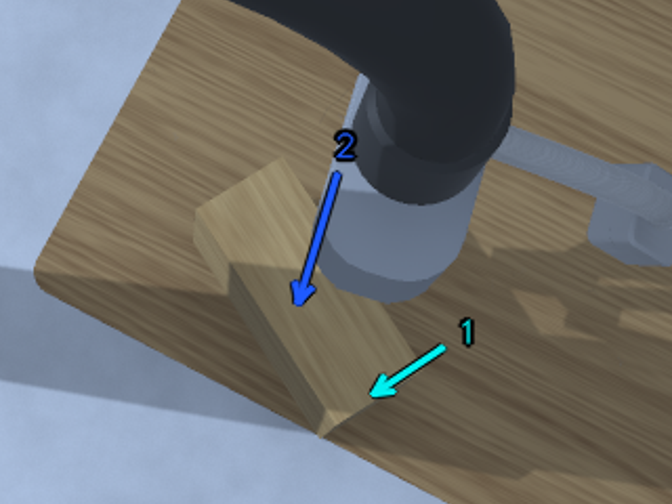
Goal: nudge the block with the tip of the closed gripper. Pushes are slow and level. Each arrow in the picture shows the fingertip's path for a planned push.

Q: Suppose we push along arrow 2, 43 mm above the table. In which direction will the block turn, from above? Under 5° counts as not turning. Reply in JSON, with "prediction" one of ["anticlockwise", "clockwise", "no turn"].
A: {"prediction": "anticlockwise"}
